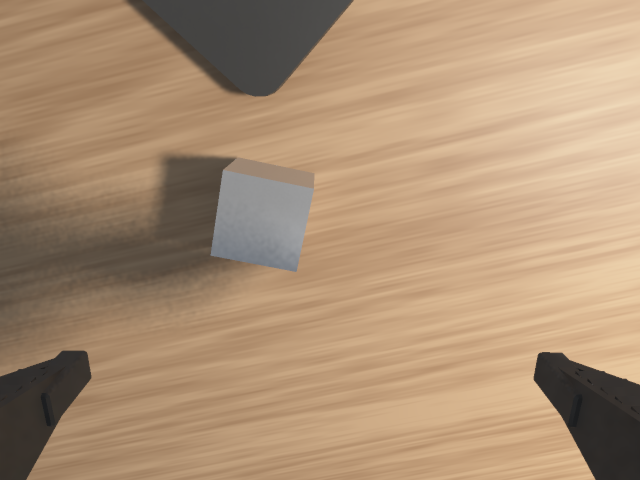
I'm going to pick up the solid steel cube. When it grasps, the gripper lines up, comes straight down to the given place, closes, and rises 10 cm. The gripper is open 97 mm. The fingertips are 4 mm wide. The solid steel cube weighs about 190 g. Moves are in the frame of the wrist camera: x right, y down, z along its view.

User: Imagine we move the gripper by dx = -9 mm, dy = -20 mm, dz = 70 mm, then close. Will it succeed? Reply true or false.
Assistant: false

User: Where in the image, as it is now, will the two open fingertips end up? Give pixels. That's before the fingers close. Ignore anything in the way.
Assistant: [161, 258] and [420, 259]

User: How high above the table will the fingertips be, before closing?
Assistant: 11 mm
